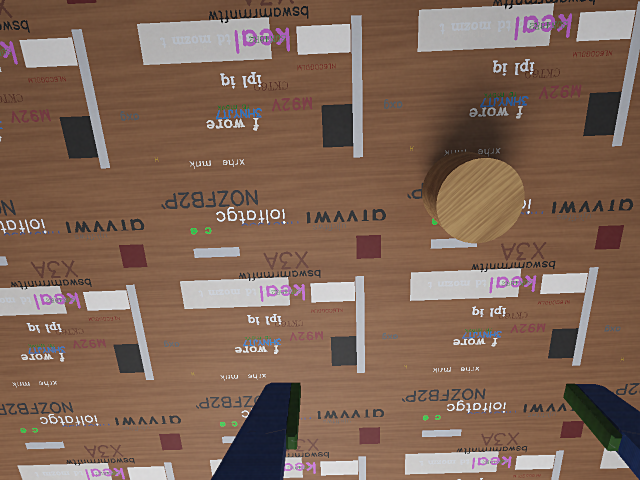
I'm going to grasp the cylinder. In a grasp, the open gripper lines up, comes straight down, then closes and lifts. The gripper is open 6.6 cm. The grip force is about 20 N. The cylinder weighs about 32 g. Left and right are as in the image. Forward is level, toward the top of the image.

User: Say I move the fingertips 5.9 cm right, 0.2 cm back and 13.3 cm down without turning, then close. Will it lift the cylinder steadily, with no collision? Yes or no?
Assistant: No

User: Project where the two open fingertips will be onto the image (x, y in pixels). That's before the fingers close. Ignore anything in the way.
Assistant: [417, 234] and [533, 235]

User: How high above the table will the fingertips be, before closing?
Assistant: 2.2 cm
